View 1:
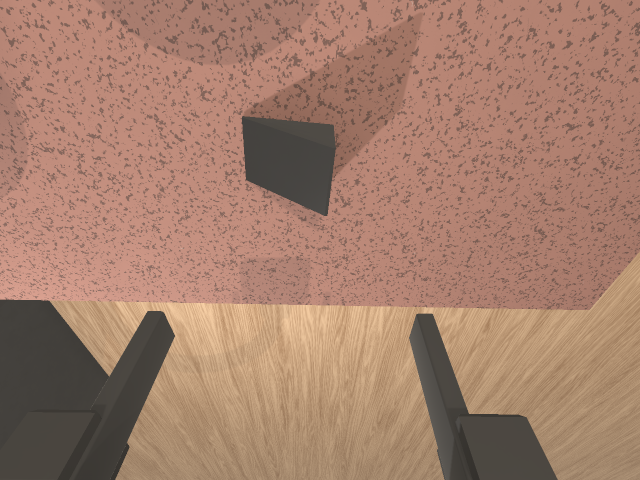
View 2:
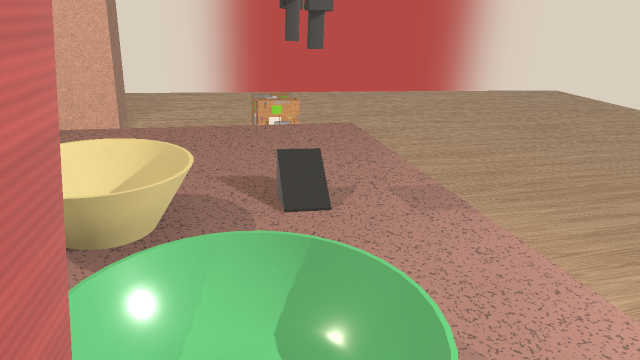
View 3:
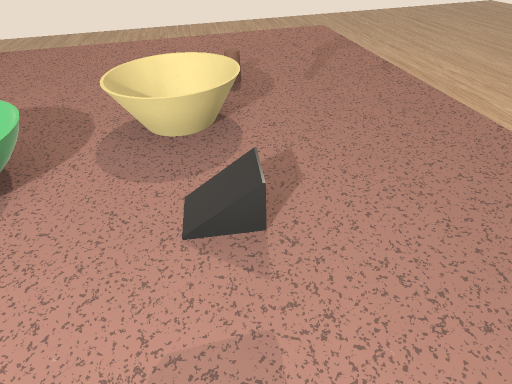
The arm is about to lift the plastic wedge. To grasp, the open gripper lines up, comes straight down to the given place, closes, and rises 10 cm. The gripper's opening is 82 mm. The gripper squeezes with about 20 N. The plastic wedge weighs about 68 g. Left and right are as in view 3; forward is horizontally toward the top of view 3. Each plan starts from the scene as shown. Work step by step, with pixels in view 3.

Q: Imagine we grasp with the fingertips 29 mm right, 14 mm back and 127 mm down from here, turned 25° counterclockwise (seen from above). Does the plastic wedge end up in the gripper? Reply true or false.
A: Open fingertips: (232, 217) and (318, 172)
Their height above the table: 28 mm
Way in: clear.
The fingers overlap it by 17 mm from their tips.
They meet a corner or a slope.
That's too steep for friction to hold.
Answer: false

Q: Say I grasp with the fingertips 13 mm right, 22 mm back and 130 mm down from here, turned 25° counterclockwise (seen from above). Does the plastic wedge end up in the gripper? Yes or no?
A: Open fingertips: (208, 230) and (299, 182)
Their height above the table: 25 mm
Way in: clear.
The fingers overlap it by 20 mm from their tips.
They meet a corner or a slope.
That's too steep for friction to hold.
Answer: No
